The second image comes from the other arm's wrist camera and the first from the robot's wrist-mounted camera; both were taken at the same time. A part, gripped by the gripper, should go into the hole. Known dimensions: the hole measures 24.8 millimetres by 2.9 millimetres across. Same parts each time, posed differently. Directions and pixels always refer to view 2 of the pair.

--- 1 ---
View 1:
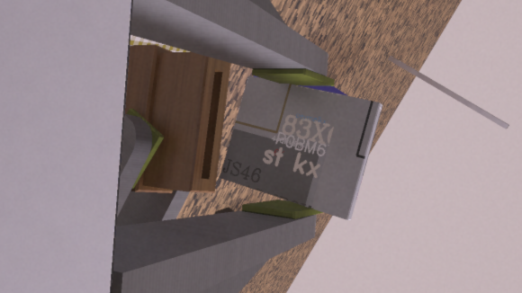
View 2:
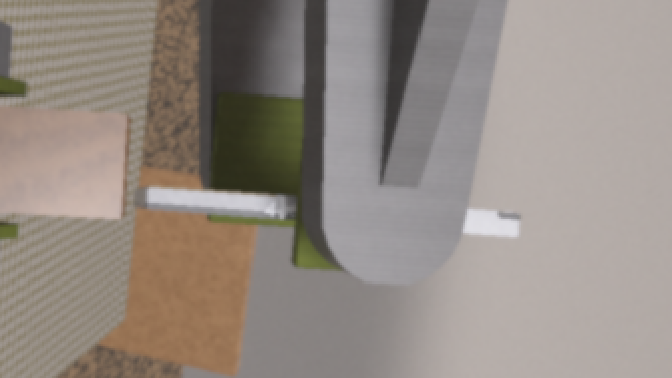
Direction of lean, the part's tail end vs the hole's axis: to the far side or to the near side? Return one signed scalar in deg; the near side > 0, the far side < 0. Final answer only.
9
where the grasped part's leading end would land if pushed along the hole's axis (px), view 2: [95, 195]

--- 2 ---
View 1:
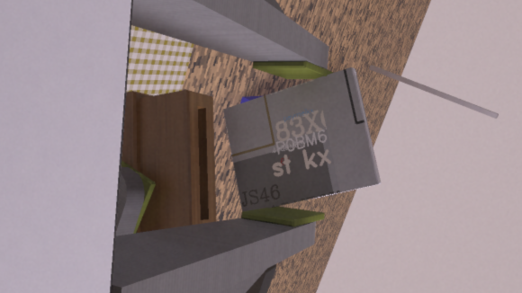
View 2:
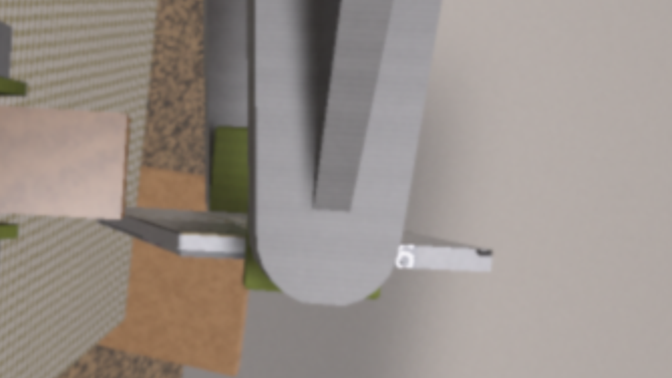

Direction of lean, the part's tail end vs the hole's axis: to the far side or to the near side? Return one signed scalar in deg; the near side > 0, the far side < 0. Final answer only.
-8
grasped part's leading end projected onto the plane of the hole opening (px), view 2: [92, 225]

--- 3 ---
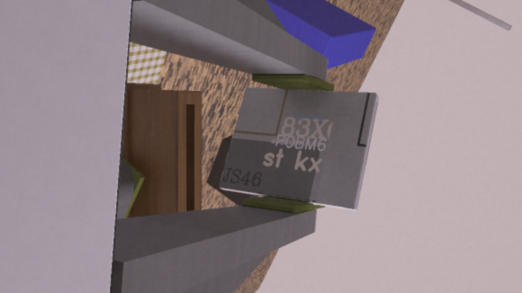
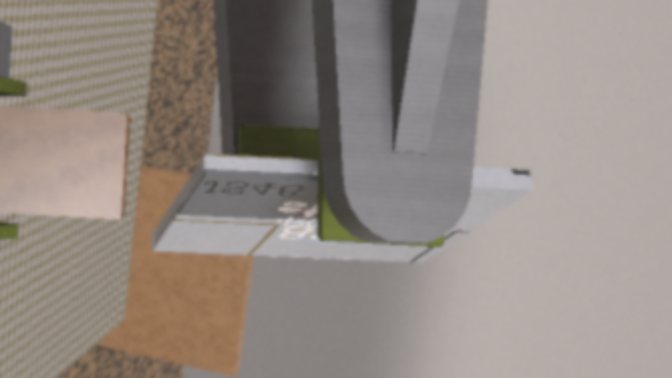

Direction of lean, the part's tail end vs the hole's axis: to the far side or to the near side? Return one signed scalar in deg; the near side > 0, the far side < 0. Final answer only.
1
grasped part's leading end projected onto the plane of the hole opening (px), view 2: [86, 201]

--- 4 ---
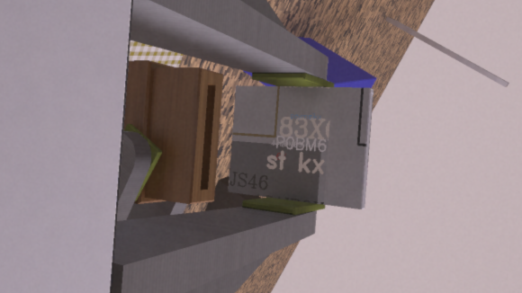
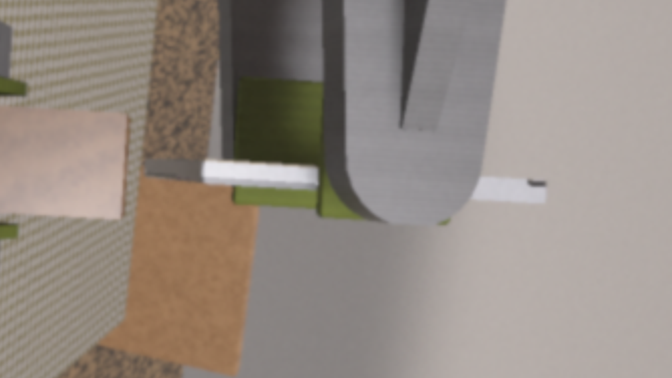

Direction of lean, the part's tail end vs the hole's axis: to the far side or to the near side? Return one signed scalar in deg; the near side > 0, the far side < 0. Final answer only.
0
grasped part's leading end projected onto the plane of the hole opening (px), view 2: [97, 164]
